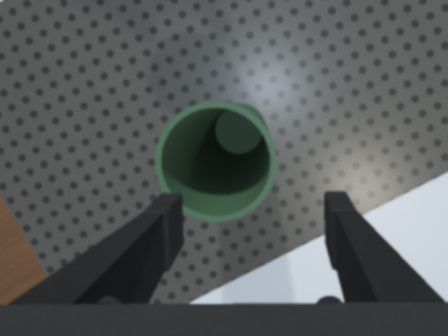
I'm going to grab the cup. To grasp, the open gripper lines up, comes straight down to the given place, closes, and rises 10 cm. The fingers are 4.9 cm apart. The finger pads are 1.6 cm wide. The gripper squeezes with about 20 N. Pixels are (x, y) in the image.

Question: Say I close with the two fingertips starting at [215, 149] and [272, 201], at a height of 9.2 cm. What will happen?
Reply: It's held firmly, and lifts cleanly.
